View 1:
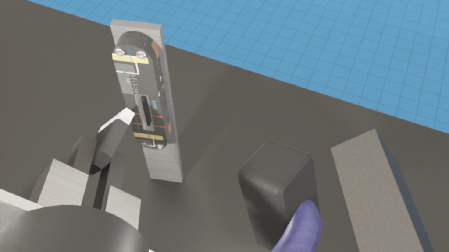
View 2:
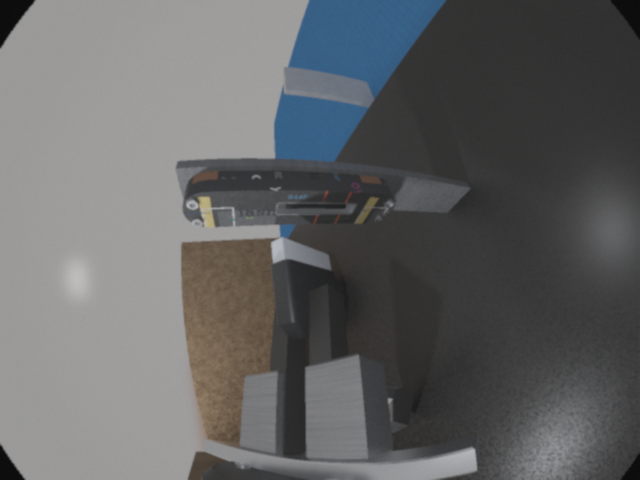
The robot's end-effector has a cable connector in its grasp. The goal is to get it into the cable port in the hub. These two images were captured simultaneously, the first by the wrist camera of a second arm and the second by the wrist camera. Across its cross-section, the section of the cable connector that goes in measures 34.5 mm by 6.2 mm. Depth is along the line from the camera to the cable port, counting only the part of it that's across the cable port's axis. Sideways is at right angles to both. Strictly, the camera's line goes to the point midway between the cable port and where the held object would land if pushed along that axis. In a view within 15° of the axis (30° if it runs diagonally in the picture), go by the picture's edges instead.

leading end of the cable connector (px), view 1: [117, 120]
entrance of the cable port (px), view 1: [145, 113]
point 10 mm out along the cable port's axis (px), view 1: [140, 125]
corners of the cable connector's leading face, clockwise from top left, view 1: [101, 126], [126, 107], [135, 113], [109, 132]
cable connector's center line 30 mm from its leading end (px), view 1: [94, 159]
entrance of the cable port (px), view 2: [317, 208]
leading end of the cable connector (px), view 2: [302, 249]
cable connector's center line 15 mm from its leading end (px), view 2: [307, 281]
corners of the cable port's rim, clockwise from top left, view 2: [278, 203], [356, 204], [351, 213], [276, 214]
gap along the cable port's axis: 12.5 mm
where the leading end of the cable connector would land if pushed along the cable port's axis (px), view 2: [298, 226]
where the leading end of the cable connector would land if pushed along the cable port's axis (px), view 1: [123, 104]
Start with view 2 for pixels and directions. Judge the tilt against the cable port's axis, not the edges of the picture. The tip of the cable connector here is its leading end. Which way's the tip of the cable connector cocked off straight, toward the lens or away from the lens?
Toward
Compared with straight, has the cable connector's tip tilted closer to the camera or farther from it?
Closer to the camera.
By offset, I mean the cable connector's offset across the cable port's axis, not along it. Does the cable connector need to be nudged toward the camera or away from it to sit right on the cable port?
Toward it
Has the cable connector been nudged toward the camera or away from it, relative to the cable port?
Away from it
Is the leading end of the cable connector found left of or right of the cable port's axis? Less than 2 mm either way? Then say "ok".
left
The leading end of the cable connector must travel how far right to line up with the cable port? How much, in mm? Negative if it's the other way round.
+10.0
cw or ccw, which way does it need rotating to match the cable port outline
ccw
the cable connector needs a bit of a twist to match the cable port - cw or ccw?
ccw
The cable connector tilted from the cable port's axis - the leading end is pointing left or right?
right
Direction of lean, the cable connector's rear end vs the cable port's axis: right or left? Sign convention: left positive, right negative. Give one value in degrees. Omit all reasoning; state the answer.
+3
